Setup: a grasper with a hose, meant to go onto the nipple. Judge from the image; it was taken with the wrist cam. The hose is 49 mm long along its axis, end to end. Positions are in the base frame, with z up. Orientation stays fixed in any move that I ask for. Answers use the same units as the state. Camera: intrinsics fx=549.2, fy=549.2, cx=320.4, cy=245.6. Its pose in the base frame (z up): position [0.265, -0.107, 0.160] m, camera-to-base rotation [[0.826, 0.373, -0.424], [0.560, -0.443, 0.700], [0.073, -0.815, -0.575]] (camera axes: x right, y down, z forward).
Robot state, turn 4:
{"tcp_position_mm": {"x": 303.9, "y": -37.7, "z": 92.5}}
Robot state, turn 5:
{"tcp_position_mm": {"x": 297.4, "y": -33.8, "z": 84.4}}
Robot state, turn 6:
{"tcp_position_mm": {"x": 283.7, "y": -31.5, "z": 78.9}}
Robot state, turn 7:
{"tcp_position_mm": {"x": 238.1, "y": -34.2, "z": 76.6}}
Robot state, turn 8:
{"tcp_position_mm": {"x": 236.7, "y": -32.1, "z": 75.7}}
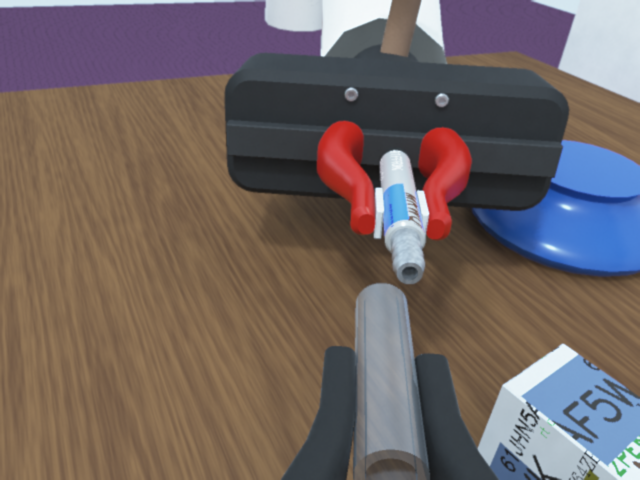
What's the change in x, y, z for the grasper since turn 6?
{"x": -47.0, "y": -0.6, "z": -3.2}

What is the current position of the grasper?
{"x": 236.7, "y": -32.1, "z": 75.7}
